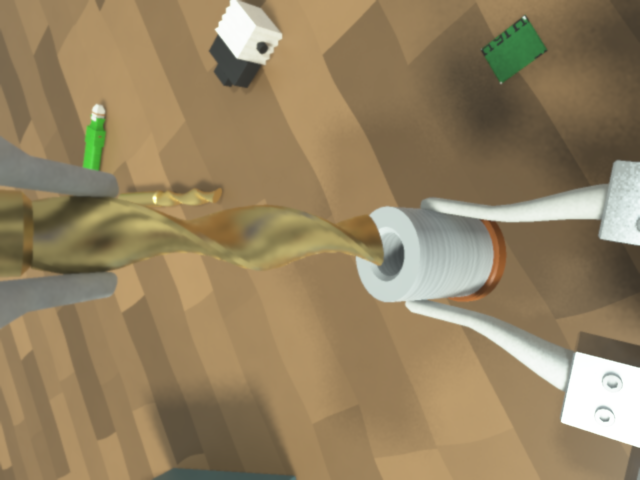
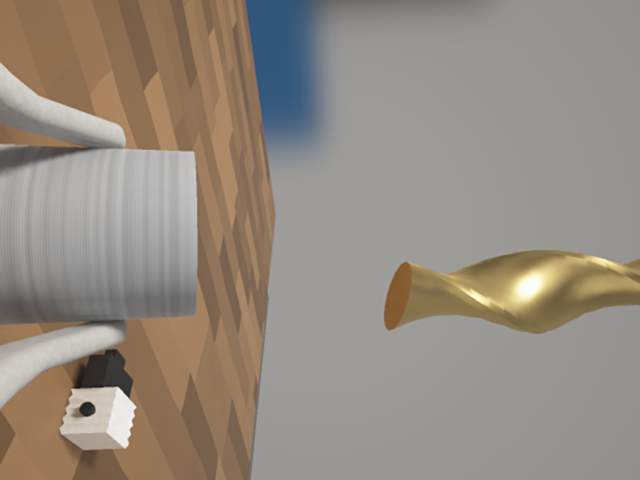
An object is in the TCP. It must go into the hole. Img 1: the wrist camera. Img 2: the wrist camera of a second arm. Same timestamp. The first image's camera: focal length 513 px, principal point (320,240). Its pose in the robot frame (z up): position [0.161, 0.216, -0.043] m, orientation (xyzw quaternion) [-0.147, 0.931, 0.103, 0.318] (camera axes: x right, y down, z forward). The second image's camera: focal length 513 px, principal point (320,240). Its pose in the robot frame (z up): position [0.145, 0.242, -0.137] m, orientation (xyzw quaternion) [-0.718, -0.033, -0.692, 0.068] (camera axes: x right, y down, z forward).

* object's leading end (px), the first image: (372,239)
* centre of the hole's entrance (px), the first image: (385,254)
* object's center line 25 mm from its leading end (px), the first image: (261,237)
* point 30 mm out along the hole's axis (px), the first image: (288,254)
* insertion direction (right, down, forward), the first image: [0.82, 0.01, 0.57]
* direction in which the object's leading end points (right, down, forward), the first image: [0.83, 0.01, 0.56]
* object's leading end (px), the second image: (396,297)
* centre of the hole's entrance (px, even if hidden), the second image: (193,234)
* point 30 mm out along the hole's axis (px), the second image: (374,233)
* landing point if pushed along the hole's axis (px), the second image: (201,305)
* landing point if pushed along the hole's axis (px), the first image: (453,240)

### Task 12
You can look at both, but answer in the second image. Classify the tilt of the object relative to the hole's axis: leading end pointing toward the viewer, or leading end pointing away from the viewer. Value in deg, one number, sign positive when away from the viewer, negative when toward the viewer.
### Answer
-0.2

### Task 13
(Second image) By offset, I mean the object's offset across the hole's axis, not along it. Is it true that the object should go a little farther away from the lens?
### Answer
Yes

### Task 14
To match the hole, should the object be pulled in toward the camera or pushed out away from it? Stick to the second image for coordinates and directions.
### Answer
Pushed out
